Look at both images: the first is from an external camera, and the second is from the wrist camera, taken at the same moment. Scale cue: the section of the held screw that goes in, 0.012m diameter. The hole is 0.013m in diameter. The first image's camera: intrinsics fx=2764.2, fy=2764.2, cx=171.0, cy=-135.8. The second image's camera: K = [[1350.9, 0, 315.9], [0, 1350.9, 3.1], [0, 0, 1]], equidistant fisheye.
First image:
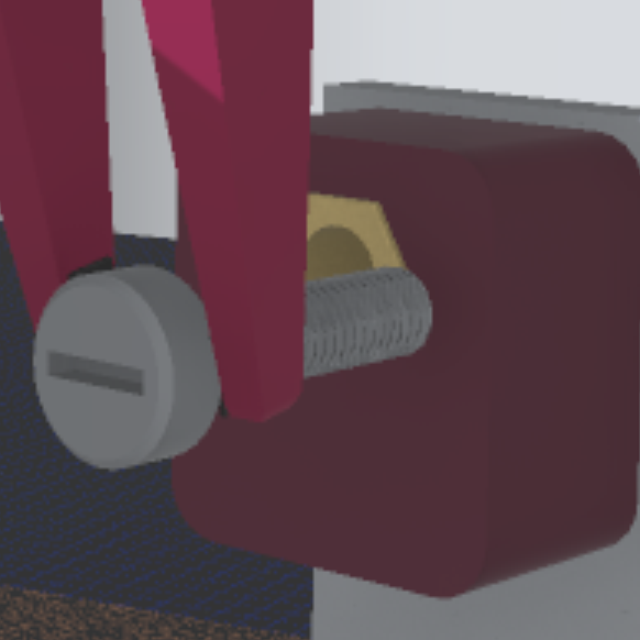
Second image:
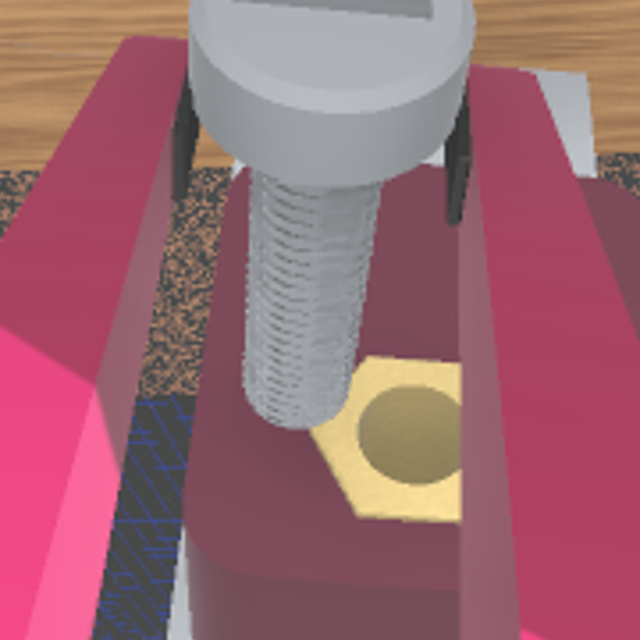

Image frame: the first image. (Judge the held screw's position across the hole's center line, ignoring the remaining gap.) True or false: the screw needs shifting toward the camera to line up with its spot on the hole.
False

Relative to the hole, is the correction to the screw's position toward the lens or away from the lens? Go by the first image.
Away from the lens

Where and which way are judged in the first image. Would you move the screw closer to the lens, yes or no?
No

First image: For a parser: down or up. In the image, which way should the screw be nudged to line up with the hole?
up
